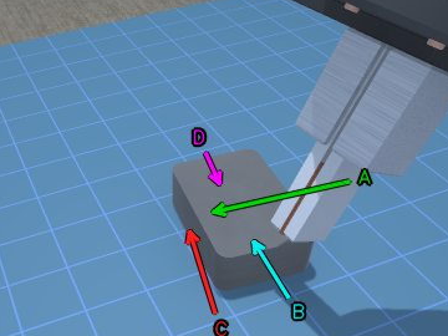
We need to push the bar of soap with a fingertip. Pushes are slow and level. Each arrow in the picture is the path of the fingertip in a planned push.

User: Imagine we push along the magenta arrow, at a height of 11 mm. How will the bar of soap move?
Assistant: It slides along with almost no turn.
